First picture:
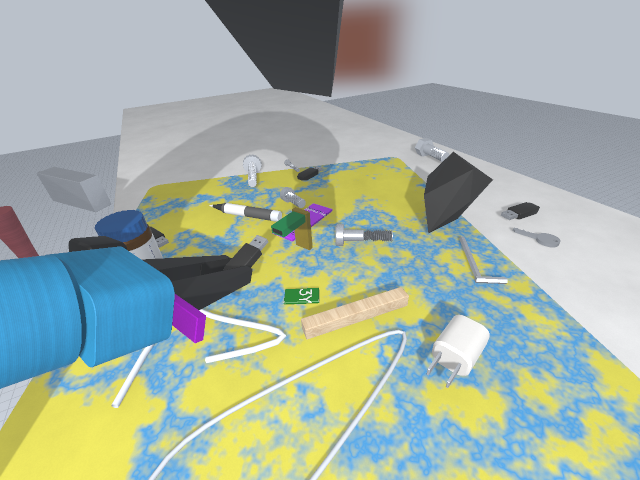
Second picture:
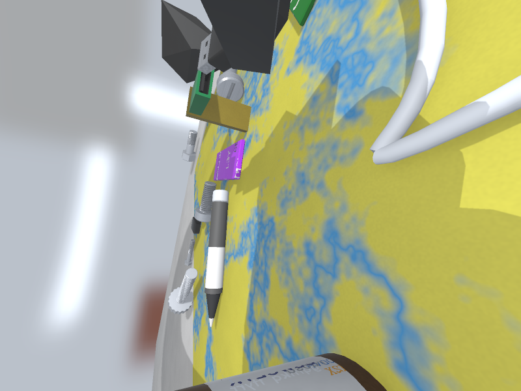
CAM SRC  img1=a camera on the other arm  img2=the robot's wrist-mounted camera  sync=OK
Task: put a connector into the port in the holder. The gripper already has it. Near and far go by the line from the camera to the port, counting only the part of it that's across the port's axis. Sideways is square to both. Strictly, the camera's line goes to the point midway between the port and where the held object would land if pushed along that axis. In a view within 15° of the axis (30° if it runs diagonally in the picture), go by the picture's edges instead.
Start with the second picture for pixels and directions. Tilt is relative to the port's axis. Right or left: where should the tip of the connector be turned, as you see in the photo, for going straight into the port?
right
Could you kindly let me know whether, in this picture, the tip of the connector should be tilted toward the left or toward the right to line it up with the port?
The tip should be tilted toward the right.
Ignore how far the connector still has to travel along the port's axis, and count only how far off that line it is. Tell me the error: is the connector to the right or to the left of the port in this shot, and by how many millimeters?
To the left, 3.8 millimeters
